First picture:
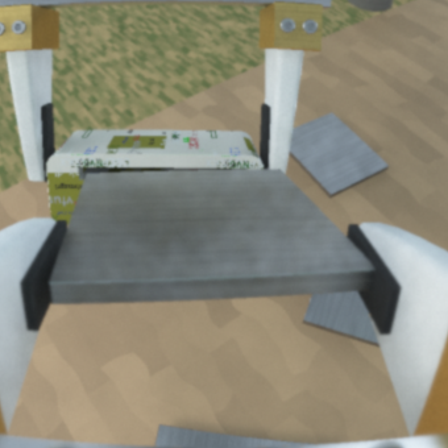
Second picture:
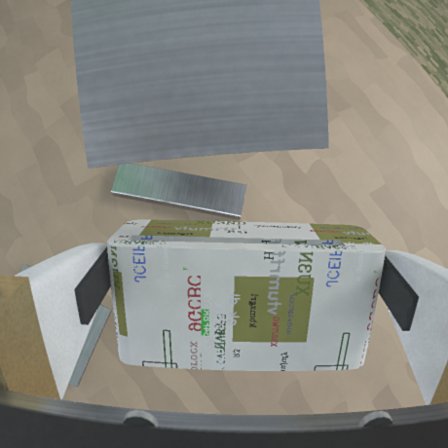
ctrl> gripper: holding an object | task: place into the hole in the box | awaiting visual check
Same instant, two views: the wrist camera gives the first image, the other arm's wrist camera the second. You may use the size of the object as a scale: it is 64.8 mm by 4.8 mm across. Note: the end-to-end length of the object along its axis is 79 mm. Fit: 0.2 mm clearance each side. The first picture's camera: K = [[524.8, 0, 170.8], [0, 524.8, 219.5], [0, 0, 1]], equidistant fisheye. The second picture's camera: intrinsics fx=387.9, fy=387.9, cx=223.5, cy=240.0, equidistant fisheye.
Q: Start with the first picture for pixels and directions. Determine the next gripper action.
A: Swing the object's back end 5° left and 3° to the far side, pivoting on its leading end. Shift the object 8.0 mm left and 7.9 mm to the far side. Then guide it straight in.
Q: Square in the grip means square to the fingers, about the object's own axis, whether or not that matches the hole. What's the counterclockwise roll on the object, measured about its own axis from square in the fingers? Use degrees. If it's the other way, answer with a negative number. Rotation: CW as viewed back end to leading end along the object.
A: 1
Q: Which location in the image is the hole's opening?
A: [162, 174]
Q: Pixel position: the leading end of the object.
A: [184, 177]
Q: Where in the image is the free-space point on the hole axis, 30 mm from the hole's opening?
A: [157, 201]
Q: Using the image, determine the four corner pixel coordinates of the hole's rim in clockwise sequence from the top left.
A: [78, 167], [247, 168], [247, 181], [79, 180]
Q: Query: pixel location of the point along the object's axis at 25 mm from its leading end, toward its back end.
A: [192, 200]
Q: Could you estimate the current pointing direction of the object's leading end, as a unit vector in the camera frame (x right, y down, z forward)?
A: [-0.06, -0.34, 0.94]
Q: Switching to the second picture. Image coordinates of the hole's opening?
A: [236, 240]
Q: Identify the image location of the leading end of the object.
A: [206, 154]
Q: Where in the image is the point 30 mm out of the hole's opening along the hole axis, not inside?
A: [239, 138]
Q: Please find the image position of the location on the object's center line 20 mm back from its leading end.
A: [199, 79]
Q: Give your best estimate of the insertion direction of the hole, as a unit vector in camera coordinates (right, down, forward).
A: [-0.02, 0.95, 0.31]
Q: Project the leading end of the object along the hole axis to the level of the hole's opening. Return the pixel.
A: [205, 247]
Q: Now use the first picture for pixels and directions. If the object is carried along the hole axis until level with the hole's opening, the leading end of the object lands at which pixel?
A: [185, 156]
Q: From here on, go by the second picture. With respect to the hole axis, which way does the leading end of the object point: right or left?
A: right
